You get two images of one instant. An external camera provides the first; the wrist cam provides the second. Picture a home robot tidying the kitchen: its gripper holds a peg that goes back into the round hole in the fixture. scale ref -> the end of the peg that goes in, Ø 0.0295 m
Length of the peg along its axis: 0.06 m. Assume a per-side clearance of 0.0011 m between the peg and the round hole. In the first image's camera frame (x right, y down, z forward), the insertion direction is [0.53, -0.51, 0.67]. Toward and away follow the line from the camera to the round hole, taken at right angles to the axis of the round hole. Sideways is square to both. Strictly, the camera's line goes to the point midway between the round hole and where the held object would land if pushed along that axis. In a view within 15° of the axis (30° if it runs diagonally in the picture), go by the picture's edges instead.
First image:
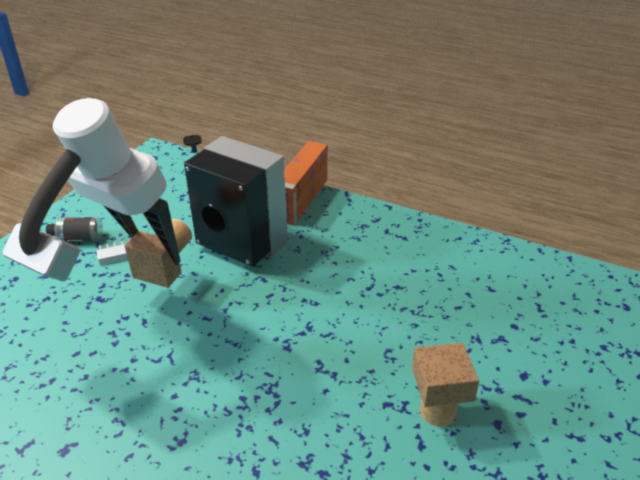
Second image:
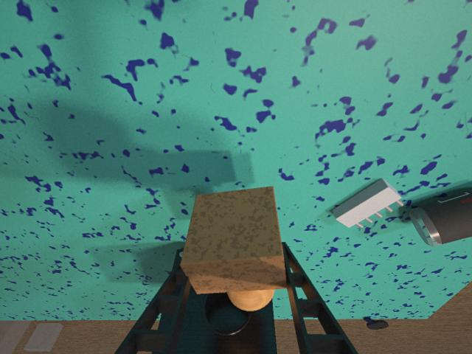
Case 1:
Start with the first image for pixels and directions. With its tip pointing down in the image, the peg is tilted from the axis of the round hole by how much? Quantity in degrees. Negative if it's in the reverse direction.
-8

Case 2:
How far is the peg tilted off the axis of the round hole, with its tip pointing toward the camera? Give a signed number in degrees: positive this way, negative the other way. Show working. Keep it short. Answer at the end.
If it were straight, the peg would be seen about 56° from end-on
It's seen about 51° from end-on
Its back end leans 56 - 51 = 5° toward the camera, so its tip points away from the camera
So: -5

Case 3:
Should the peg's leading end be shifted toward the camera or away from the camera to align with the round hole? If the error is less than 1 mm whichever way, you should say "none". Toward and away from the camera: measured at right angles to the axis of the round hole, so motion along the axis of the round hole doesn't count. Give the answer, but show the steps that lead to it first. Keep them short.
The first image: tip at (179, 231), round hole at (213, 219)
The second image: tip at (250, 285), round hole at (226, 306)
Let g be the gap along the axis, d the offset away from the first image's camera, and s the offset downward in the first image
s ≈ -11.5 mm
In the first image it looks 34.0 mm out along the axis: 0.8 g + 0.59 d + 0.01 s = 34.0
In the second image it looks 15.2 mm across the axis (right is positive): 0.79 d - 0.62 s = 15.2
Solving: g = 35.1 mm, d = 10.2 mm
So: toward

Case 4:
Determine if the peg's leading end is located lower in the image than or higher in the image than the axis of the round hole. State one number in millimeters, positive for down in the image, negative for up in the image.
-11.5
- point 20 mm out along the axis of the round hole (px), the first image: (200, 229)
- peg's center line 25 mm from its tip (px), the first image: (166, 245)
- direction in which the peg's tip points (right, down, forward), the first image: [0.37, -0.59, 0.72]
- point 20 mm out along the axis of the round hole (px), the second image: (226, 293)
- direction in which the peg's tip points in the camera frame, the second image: [0.18, 0.77, 0.61]
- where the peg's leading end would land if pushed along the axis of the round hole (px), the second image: (248, 308)
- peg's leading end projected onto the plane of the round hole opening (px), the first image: (201, 214)

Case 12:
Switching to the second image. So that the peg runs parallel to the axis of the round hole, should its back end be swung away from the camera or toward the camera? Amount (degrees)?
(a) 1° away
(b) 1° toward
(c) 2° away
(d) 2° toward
d

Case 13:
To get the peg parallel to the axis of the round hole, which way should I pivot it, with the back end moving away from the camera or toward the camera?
toward
